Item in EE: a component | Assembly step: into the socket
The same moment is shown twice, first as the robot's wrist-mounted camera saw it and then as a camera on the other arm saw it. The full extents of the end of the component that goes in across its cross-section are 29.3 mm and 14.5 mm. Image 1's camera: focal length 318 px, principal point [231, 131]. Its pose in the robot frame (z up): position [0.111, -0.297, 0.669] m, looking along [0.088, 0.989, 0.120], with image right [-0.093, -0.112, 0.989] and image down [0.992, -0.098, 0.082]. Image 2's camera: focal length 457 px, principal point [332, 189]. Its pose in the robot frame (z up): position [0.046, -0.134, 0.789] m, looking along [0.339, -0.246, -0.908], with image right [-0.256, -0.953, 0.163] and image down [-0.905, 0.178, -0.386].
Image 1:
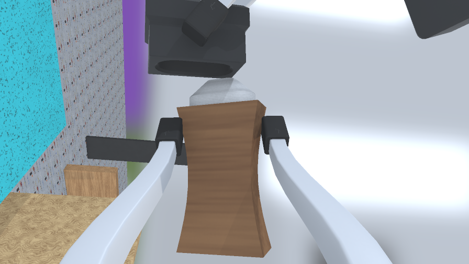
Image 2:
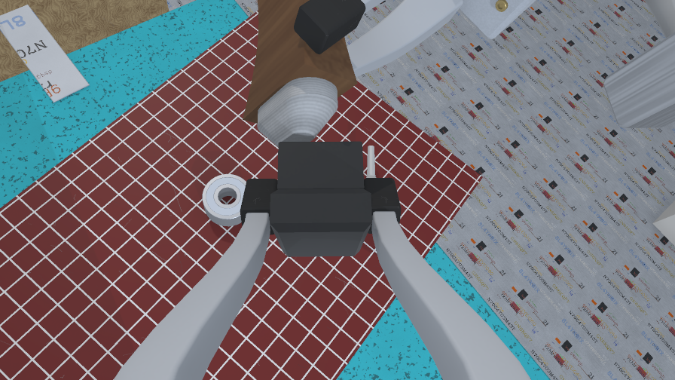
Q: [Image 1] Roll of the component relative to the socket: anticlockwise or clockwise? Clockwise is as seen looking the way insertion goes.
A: anticlockwise

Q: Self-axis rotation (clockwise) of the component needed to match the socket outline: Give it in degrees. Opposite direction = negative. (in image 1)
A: 34
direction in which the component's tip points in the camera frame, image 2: [0.02, 0.95, -0.31]
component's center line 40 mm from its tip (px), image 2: [296, 18]
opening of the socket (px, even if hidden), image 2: [320, 166]

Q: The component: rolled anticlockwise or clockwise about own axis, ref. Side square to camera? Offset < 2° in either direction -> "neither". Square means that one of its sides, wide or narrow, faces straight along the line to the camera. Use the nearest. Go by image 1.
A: anticlockwise

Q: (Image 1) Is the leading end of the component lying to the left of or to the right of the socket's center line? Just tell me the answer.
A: right

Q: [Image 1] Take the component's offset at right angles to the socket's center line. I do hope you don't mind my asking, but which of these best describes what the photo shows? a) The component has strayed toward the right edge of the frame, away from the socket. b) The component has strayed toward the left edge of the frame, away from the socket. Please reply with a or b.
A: a
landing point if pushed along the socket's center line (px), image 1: [221, 75]

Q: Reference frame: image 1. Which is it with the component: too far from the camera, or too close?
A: Too far from the camera, 9 mm.

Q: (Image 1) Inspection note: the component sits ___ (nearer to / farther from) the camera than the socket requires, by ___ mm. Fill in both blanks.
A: Farther from, 9 mm
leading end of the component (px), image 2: [295, 141]
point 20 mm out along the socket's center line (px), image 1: [195, 117]

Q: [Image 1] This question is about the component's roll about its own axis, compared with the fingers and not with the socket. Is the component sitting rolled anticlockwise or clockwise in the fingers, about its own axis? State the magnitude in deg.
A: anticlockwise, 19°
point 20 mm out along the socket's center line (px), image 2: [320, 105]
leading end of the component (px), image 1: [221, 80]
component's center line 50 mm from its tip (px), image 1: [223, 197]
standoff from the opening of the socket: 2 mm
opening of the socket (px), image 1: [194, 68]
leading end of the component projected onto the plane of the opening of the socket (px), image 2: [295, 149]

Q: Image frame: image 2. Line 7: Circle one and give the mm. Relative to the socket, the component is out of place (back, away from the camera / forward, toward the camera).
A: Forward, toward the camera, 13 mm
